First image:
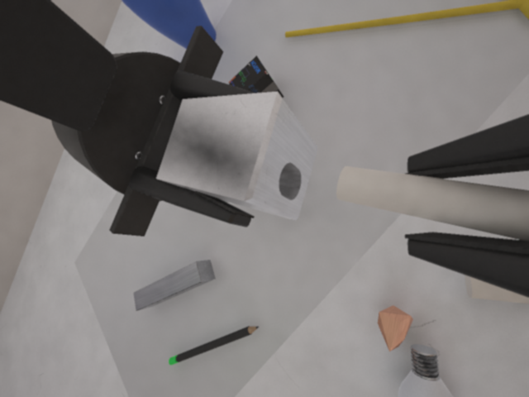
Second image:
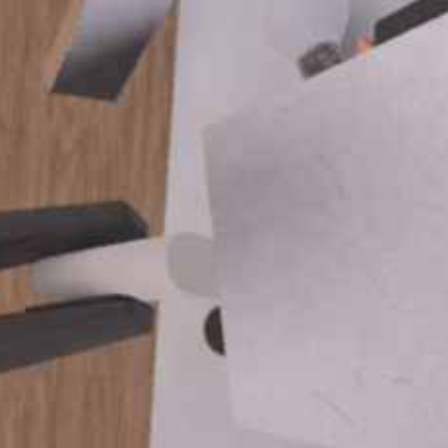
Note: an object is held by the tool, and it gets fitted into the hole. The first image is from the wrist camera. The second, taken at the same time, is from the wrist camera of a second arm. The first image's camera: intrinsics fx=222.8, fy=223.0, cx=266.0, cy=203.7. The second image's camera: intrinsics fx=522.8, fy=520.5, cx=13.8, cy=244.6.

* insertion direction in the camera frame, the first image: [-0.82, -0.20, 0.54]
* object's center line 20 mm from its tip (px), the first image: [416, 196]
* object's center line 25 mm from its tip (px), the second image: [117, 274]
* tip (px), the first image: [345, 183]
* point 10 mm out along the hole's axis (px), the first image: [314, 186]
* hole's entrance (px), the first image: [291, 182]
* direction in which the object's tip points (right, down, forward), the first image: [-0.80, -0.23, 0.56]

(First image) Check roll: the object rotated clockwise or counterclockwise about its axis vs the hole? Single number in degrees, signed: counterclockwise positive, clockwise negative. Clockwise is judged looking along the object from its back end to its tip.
12.9

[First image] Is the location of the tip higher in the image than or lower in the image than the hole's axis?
higher

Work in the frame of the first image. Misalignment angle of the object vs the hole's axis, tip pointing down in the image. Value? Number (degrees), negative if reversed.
-1.4

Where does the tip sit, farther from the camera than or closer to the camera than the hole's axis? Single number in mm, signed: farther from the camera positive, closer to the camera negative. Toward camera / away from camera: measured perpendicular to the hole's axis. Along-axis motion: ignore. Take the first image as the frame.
-2.5

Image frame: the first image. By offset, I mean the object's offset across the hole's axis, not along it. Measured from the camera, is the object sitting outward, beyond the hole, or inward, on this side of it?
Inward
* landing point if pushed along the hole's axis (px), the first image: [289, 175]
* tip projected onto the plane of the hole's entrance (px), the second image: [312, 249]
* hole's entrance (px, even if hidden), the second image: [324, 236]
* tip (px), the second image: [202, 265]

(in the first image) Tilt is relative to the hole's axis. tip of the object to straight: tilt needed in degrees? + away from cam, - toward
-1.6°

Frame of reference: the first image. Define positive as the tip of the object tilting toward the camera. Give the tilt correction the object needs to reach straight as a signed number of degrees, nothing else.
1.6

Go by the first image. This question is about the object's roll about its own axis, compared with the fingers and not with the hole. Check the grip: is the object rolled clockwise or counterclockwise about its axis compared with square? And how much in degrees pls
0.6° counterclockwise
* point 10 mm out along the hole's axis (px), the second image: [266, 246]

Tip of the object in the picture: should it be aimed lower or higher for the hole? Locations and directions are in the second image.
higher

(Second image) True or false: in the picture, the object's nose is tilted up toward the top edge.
False

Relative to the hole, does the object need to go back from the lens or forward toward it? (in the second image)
Back from the lens, 3.2 mm.
